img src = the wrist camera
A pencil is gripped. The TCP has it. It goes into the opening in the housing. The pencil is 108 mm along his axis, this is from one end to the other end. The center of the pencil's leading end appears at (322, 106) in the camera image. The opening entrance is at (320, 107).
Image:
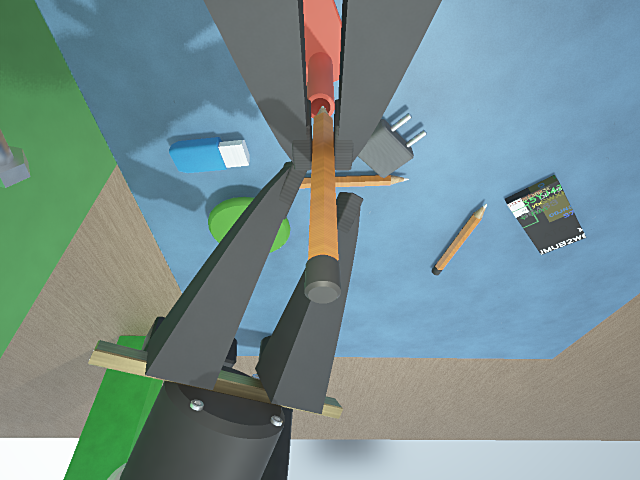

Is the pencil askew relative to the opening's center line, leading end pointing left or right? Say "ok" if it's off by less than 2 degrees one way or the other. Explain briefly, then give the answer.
Leading end at (322, 106)
50 mm back along its center line: (322, 167)
If it were straight, that would be at (323, 174)
The difference has a component of 0.3 px left
At about 2.64 px/mm, that's 0.3 / 2.64 = 0.1 mm
Its tail end leans asin(0.1 / 50) = 0° that way
Final answer: ok
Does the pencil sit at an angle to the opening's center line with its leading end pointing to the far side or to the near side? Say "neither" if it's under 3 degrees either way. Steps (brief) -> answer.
If it were straight, the pencil would be seen about 29° from end-on
It's seen about 25° from end-on
Its tail end leans 29 - 25 = 4° to the near side, so its leading end points to the far side
Final answer: Far side
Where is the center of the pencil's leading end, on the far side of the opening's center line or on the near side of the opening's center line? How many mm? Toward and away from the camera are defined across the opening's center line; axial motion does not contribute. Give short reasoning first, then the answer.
Leading end at (322, 106), opening at (320, 107)
Gap along the axis ≈ 19.0 mm
Pushed straight in, it lands at (322, 87)
Its miss has a component of 20.1 px to the near side
Scale that way ≈ 1.82 px/mm
Offset = 20.1 / 1.82 = 11.0 mm
Final answer: Near side, 11.0 mm
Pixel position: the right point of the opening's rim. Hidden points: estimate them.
(330, 107)
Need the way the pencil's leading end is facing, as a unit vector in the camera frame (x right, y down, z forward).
[0.00, -0.71, 0.70]
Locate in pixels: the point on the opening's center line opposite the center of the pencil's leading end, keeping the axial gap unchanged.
(320, 127)
